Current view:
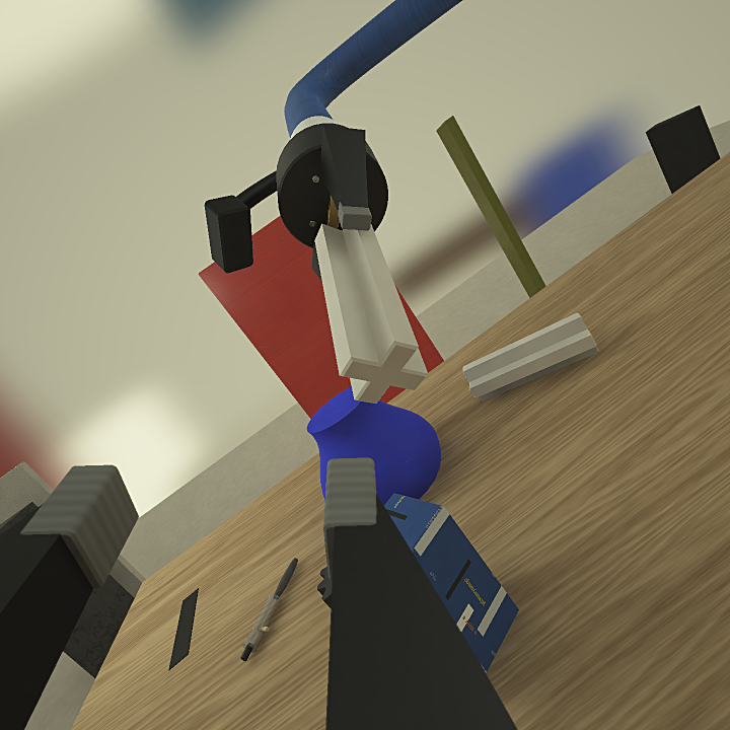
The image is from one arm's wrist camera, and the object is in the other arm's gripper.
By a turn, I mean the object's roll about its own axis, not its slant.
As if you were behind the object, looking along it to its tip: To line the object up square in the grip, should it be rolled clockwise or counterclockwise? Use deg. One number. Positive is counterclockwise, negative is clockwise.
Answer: -17
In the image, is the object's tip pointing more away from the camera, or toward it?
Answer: Toward
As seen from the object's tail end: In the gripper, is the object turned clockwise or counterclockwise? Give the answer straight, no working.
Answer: Counterclockwise
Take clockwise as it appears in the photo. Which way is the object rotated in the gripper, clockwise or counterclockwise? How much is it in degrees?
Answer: 17° clockwise
